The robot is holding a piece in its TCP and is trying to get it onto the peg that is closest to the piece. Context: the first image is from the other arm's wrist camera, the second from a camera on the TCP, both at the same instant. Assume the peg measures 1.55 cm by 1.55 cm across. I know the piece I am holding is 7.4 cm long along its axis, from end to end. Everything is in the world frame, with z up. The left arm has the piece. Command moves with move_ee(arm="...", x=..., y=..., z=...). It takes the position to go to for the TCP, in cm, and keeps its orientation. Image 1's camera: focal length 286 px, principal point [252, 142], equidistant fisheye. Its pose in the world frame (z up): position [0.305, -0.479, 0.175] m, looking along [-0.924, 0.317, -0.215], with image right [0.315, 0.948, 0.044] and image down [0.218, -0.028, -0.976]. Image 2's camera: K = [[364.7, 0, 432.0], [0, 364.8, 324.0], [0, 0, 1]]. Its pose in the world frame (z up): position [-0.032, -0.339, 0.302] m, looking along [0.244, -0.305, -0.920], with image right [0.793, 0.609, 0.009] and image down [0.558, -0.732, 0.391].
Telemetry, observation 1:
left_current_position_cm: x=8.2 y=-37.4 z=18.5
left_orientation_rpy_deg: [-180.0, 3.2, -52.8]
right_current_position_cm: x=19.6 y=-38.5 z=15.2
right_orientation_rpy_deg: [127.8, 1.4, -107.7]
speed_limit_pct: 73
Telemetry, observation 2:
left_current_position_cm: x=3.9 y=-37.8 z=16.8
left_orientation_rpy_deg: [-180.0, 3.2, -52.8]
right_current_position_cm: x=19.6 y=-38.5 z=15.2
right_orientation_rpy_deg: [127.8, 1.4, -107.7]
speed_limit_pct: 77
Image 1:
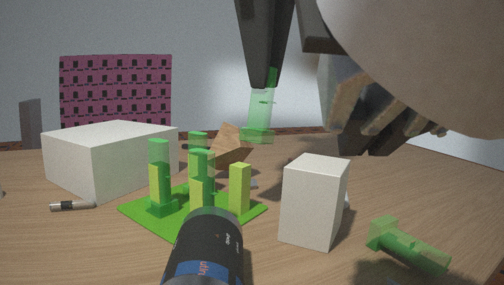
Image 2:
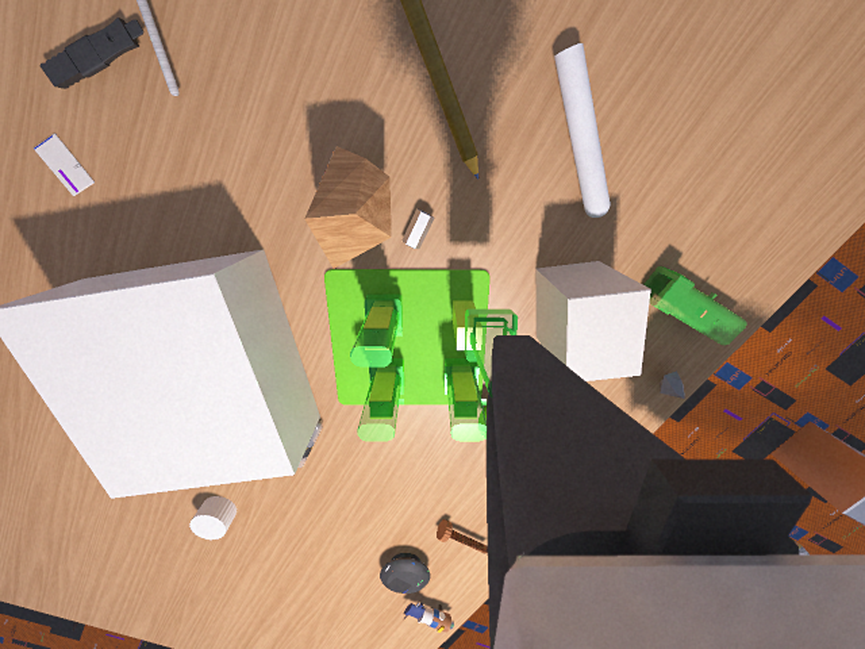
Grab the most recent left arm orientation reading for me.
[-180.0, 3.2, -52.8]
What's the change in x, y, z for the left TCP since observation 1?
x=-4.3 y=-0.4 z=-1.7
